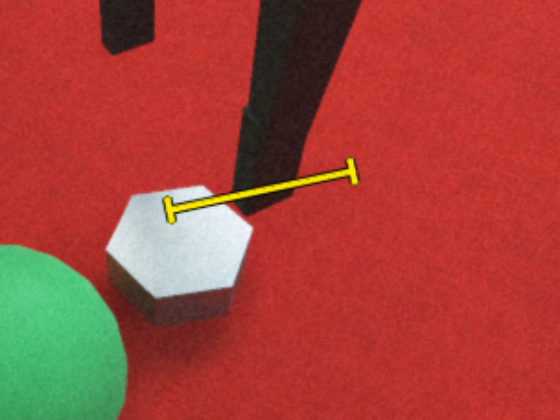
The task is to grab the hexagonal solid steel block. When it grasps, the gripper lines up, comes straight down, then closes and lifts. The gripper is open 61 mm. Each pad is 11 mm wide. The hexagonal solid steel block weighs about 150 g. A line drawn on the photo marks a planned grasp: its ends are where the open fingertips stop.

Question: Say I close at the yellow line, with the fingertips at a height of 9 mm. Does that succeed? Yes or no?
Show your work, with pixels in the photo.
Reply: Open fingertips: (169, 210) and (352, 171)
Way in: a finger hits the hexagonal solid steel block at (172, 214).
Answer: No
